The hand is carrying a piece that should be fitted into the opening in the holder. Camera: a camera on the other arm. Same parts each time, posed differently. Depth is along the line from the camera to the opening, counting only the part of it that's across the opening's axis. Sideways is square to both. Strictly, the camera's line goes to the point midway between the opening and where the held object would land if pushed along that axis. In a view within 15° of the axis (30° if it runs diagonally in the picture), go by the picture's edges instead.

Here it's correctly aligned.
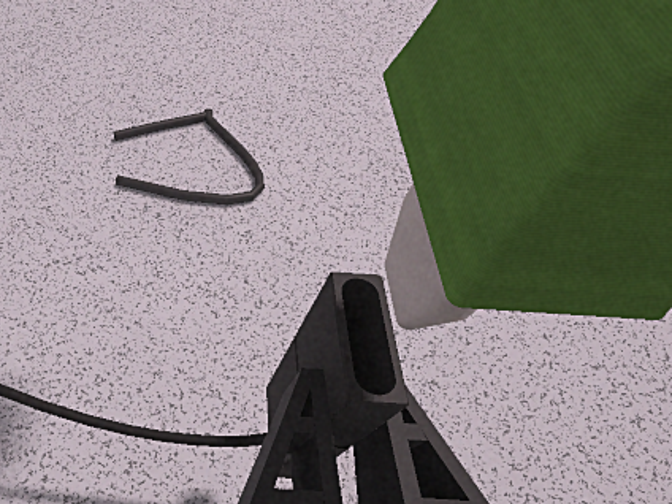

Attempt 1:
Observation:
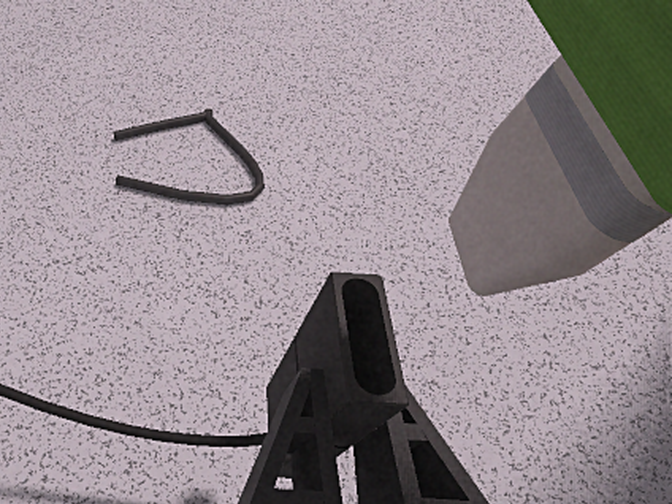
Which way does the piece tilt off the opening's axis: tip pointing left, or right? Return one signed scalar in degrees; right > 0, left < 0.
-5.3

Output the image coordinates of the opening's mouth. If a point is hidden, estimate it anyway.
(367, 332)

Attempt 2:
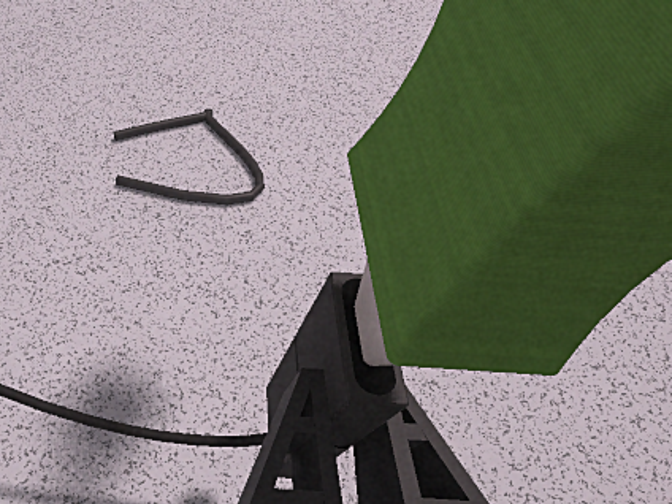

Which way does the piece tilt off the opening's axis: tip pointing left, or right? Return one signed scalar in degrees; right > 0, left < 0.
0.0

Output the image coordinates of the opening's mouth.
(367, 332)

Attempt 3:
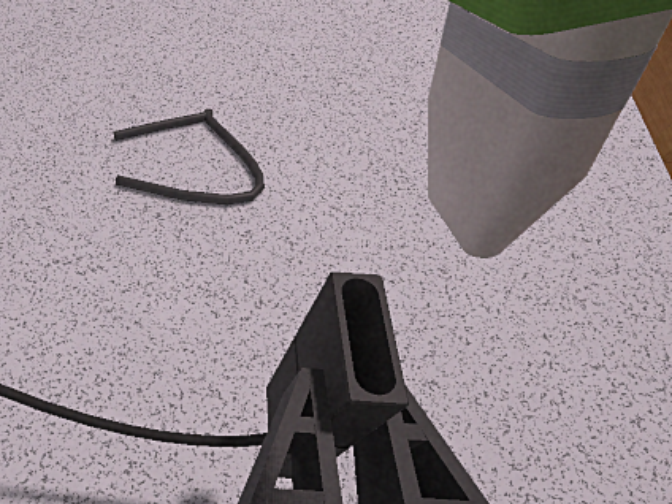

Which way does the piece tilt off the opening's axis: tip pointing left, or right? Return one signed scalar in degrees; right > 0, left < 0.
19.3

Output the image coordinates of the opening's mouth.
(367, 332)

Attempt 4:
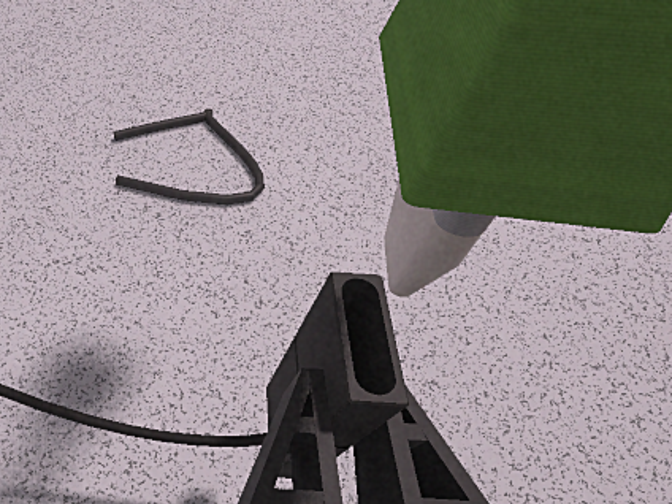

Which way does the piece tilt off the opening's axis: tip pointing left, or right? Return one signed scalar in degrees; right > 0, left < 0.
5.9

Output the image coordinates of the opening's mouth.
(367, 332)

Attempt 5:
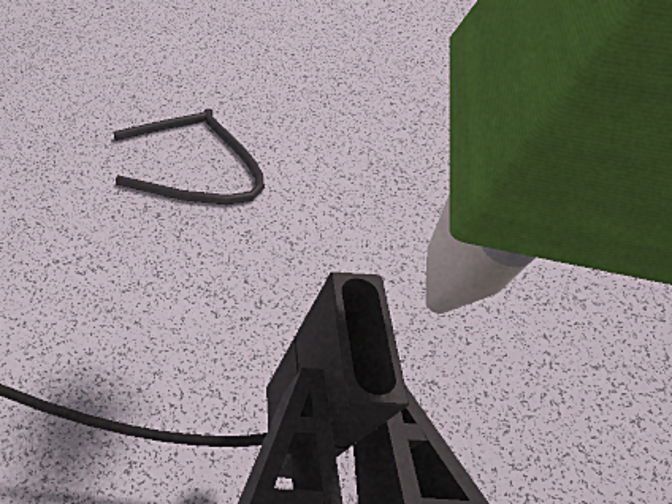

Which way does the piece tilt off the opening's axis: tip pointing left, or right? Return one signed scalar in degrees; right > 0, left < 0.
3.0

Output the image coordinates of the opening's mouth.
(367, 332)
